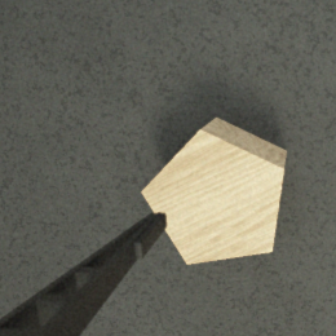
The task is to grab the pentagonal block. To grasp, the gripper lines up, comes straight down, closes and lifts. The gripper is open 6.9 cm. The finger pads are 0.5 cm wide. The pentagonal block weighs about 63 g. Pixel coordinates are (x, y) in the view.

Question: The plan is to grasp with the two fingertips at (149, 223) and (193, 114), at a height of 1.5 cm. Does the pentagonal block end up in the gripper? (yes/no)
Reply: no
